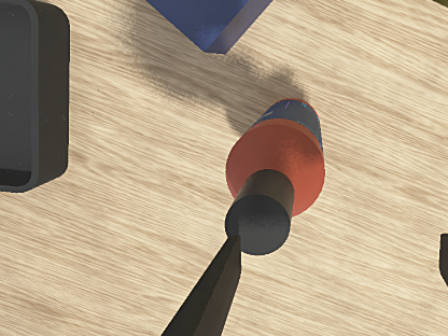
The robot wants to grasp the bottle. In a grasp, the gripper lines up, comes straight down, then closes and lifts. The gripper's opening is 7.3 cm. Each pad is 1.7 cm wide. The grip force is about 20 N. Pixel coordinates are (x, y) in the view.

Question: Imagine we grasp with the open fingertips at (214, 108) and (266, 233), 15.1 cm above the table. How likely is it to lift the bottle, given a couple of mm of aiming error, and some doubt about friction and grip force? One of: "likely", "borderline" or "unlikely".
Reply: borderline
